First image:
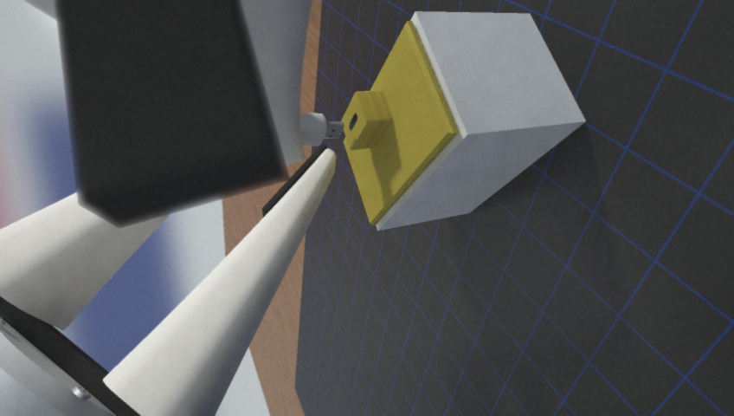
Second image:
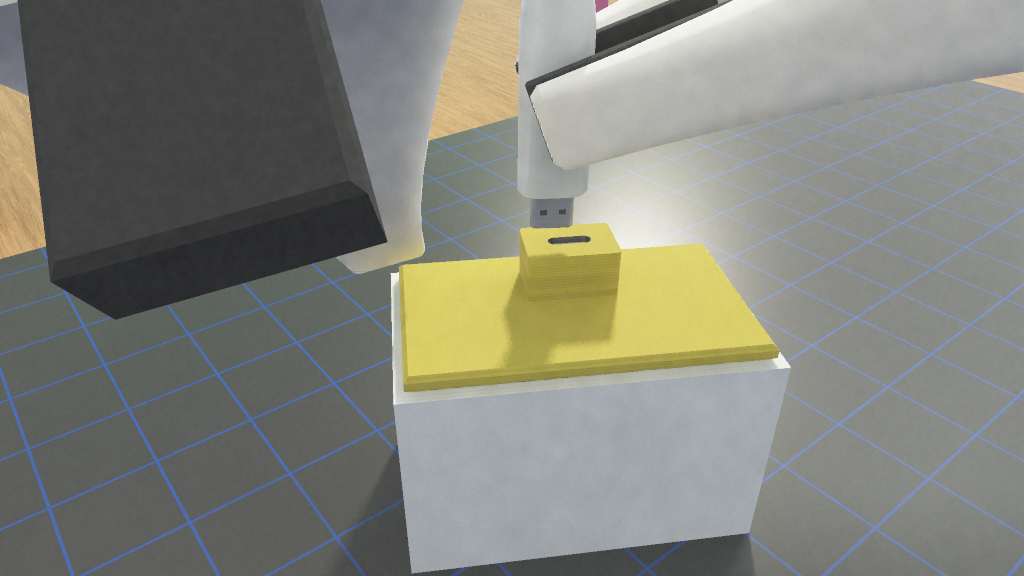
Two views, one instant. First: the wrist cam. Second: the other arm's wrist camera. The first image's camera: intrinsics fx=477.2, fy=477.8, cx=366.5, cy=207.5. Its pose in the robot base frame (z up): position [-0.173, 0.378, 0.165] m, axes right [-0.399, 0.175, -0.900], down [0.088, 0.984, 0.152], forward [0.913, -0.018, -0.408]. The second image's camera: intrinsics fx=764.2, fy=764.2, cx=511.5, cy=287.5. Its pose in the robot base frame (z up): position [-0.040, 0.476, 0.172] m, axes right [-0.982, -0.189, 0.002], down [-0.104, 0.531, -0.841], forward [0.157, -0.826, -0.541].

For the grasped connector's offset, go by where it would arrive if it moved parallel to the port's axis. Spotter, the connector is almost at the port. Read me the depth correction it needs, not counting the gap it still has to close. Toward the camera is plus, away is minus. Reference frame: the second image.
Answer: -1 mm

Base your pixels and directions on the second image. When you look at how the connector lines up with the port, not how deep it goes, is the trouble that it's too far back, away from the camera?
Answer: No
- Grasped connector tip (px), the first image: (340, 130)
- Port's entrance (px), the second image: (569, 240)

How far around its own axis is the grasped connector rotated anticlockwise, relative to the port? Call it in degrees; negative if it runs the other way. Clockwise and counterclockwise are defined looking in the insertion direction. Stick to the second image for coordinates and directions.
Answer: 0
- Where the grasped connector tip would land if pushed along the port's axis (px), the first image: (350, 129)
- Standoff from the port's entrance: 4 mm
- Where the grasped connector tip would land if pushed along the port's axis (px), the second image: (550, 242)
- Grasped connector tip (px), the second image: (551, 226)
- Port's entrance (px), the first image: (353, 122)
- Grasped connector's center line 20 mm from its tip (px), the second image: (554, 123)
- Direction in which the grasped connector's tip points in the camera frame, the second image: [-0.01, 0.89, 0.45]
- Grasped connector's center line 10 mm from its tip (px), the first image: (312, 130)

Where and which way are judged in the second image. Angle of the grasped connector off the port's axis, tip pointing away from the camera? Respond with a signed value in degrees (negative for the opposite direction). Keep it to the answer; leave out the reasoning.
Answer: -6

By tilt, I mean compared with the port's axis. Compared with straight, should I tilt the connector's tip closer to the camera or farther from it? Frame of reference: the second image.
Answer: Farther from the camera.
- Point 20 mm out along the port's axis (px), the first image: (296, 126)
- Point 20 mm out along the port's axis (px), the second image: (574, 143)

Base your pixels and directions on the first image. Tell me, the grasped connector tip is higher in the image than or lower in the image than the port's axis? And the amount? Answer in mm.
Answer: Lower, 2 mm
